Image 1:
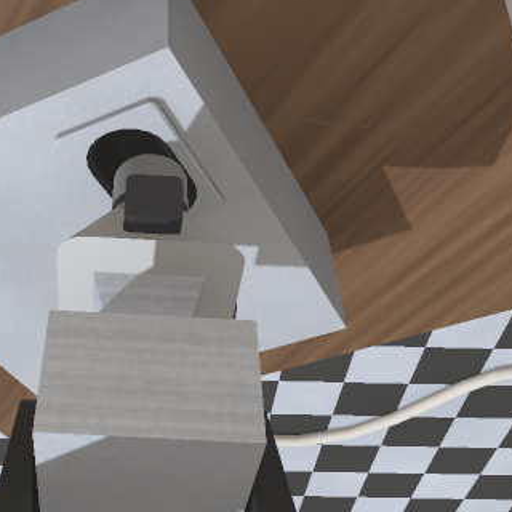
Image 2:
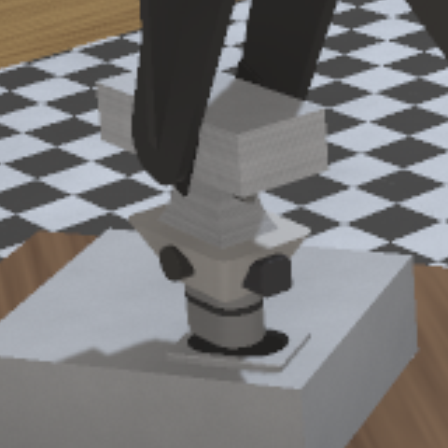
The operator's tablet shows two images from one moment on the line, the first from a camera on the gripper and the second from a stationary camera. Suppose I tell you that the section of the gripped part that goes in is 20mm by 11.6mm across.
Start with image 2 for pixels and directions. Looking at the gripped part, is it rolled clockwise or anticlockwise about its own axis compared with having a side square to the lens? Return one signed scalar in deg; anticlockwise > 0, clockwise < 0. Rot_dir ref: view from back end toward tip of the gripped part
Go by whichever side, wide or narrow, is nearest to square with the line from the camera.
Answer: 33

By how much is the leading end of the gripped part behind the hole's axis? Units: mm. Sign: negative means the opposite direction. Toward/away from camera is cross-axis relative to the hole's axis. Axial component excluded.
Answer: 1.2

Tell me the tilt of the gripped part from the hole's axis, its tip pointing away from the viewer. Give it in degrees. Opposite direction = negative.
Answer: -1

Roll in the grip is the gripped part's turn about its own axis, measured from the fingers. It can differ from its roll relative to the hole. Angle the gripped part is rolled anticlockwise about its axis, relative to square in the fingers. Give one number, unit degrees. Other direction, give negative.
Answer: 0

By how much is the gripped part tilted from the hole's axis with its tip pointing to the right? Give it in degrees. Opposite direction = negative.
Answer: 0

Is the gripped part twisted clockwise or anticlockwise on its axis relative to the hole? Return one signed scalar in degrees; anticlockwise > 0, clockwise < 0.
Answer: -31

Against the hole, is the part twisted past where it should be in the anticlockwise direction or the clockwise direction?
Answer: clockwise

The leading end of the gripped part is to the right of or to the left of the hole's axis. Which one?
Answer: left

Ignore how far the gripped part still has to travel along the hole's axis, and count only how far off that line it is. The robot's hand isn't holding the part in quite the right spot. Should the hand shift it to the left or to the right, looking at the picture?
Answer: It should shift it to the right.

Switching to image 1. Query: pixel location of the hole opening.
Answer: (142, 177)

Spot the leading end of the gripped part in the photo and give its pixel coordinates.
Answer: (149, 195)

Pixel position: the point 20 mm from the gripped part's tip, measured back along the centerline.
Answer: (145, 299)

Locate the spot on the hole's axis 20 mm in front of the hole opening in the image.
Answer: (140, 277)

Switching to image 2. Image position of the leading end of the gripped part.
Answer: (226, 331)

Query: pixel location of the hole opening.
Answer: (238, 341)

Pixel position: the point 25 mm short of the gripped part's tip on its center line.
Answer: (217, 221)

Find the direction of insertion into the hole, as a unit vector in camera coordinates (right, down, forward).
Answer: [0.05, 0.95, 0.31]

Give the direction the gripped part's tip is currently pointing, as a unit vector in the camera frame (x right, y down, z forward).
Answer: [0.05, 0.96, 0.29]

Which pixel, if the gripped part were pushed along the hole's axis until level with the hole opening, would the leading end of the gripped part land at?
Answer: (227, 339)

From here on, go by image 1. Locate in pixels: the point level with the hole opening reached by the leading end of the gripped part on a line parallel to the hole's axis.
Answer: (149, 187)

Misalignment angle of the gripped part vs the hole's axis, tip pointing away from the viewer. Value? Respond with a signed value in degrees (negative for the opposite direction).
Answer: -1
